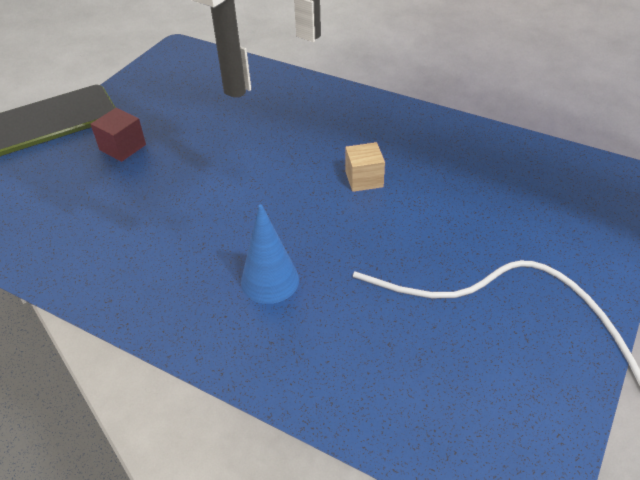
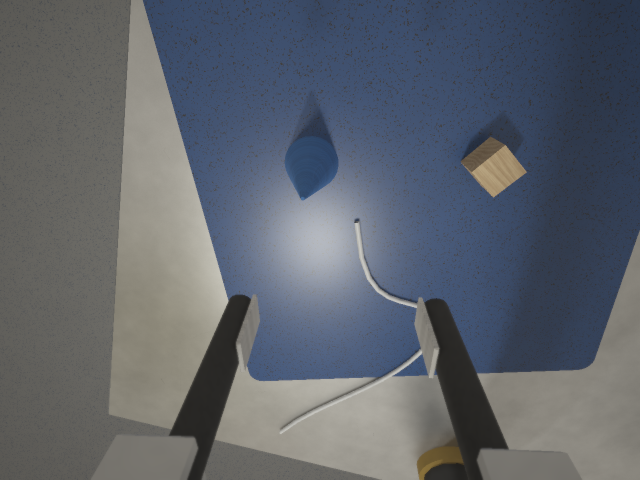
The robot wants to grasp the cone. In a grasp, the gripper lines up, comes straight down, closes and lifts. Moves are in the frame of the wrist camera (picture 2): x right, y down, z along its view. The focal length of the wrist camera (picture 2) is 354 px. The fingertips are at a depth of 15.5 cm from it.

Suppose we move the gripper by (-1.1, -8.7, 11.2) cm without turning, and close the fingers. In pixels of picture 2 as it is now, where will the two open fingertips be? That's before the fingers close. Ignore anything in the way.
(270, 164) and (361, 164)

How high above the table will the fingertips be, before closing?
6.6 cm

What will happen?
The fingers miss it, and close on air.
